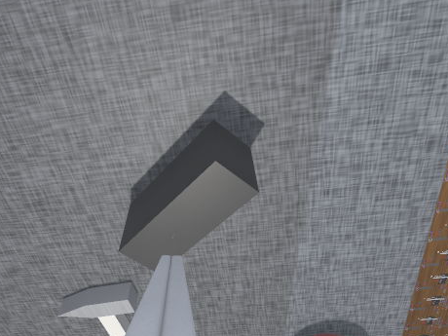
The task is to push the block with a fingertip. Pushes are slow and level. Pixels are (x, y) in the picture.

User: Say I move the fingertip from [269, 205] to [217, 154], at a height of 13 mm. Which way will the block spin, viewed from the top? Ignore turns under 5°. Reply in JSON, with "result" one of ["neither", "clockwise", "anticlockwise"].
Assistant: {"result": "anticlockwise"}
